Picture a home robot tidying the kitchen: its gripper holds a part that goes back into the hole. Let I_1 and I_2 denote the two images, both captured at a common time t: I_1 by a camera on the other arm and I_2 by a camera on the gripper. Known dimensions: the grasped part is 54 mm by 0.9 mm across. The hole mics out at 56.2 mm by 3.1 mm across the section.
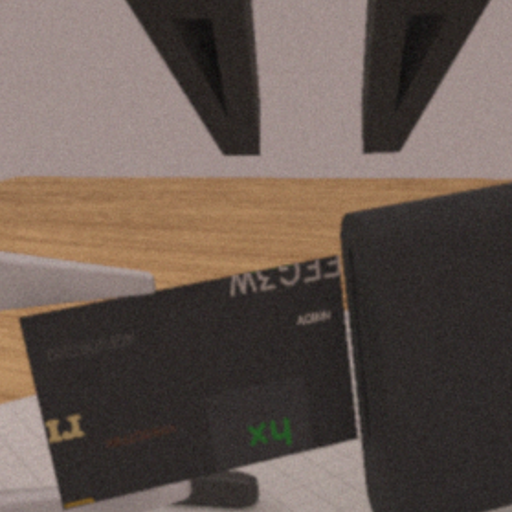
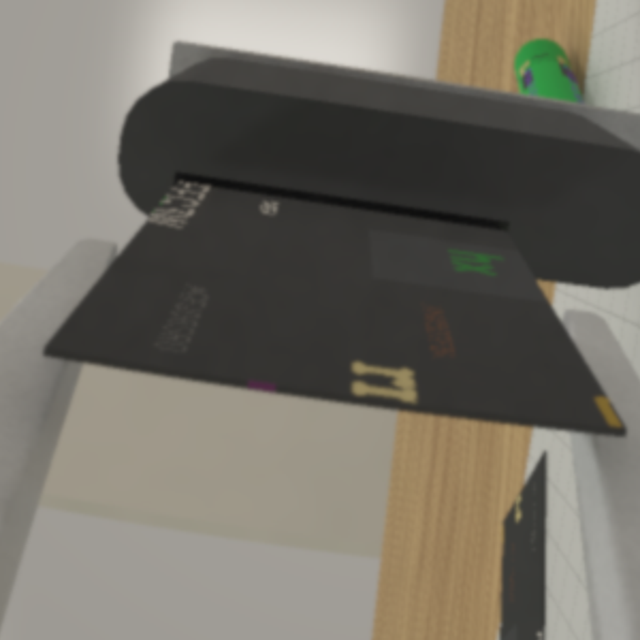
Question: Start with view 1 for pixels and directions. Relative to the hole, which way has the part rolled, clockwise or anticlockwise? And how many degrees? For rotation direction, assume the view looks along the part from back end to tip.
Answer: 0 degrees
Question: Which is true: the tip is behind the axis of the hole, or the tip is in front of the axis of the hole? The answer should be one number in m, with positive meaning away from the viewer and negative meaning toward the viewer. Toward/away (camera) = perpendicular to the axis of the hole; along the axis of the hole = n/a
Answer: -0.0001
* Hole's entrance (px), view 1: [360, 346]
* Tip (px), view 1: [348, 349]
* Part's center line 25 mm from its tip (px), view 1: [264, 368]
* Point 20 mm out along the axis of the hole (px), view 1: [293, 361]
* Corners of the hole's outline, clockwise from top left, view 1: [348, 246], [352, 248], [371, 440], [367, 437]
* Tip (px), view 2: [342, 209]
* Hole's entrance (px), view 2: [341, 205]
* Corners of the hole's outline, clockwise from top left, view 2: [174, 171], [510, 221], [506, 239], [172, 189]
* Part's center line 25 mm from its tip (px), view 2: [341, 244]
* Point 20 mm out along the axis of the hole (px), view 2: [340, 232]
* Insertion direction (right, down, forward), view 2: [-0.07, -0.16, 0.98]
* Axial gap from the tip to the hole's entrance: 0.0035 m
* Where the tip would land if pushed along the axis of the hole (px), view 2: [342, 205]
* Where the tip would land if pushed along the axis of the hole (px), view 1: [360, 347]
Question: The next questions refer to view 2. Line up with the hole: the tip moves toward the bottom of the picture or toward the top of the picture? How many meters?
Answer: 0.0001 m down
